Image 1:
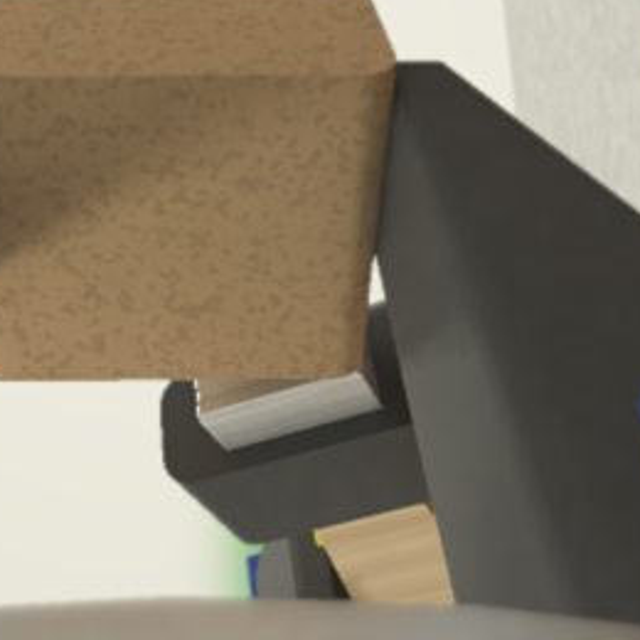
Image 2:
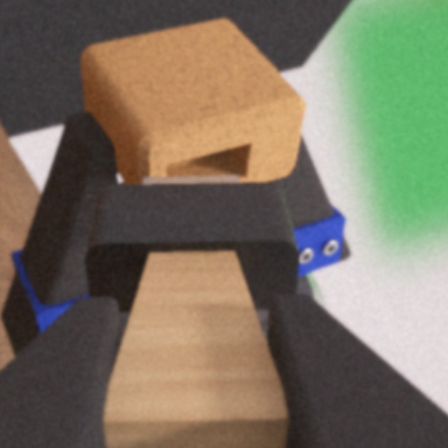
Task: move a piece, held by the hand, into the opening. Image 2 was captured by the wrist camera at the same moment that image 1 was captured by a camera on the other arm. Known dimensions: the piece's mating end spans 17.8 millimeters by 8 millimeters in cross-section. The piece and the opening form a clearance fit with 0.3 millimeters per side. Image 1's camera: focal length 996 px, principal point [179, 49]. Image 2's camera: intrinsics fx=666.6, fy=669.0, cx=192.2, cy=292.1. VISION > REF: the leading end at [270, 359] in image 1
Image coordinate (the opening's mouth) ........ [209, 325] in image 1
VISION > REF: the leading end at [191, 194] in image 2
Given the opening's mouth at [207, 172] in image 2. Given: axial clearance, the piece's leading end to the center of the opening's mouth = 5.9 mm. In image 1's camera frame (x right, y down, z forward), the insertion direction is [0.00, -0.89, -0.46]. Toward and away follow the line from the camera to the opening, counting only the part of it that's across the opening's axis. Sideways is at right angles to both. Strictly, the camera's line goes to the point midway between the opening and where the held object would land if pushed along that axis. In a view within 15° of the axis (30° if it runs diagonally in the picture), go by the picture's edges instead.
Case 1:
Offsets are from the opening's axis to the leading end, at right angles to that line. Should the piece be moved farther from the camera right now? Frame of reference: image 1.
No
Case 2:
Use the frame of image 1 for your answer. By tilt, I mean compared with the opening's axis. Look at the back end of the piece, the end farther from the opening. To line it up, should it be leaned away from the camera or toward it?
Toward it
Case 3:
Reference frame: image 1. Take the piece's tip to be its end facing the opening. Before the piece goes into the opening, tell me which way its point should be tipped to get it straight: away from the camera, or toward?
Away
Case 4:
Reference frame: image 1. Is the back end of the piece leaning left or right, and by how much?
Right, 22.8°
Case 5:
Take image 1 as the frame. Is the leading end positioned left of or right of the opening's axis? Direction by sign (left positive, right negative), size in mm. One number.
-6.3
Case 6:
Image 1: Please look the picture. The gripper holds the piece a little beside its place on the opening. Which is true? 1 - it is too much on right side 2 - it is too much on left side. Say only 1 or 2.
1
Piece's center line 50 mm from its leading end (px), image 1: [398, 526]
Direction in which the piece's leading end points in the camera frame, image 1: [-0.41, -0.65, -0.64]
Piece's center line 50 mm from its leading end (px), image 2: [194, 371]
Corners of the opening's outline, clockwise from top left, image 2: [166, 166], [250, 144], [245, 177], [165, 200]
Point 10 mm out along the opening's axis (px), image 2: [230, 204]
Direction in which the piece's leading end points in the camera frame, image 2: [-0.01, -0.58, 0.81]
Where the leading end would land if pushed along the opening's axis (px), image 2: [178, 175]
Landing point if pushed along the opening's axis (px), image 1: [272, 316]
